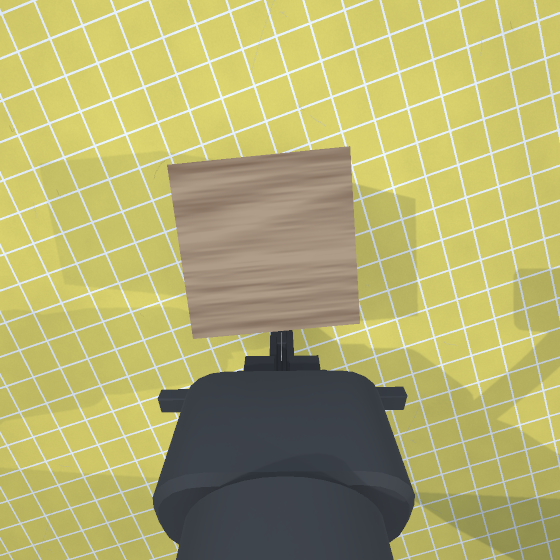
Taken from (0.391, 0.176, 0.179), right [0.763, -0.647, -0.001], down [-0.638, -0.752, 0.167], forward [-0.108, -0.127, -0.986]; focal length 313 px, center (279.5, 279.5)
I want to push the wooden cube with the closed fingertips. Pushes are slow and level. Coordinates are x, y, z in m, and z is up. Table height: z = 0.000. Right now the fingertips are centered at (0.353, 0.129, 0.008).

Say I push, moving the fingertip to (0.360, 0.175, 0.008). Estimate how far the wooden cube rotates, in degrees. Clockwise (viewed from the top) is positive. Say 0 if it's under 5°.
20
